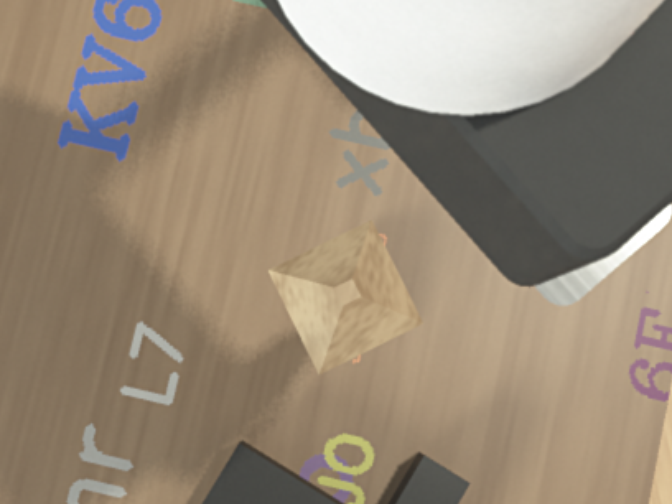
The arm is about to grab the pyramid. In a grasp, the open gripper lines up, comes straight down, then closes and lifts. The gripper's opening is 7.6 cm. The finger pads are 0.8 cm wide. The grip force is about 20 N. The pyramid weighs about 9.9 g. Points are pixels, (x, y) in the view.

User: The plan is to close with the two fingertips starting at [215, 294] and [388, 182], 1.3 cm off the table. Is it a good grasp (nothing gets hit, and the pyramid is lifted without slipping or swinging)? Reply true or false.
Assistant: false
